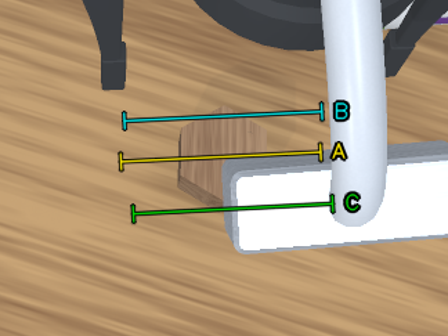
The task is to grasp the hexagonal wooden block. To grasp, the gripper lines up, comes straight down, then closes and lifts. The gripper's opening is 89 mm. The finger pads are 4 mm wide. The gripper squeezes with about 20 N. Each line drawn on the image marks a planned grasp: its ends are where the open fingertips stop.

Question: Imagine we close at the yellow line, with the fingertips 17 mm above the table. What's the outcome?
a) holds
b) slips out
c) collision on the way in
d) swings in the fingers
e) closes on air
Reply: a
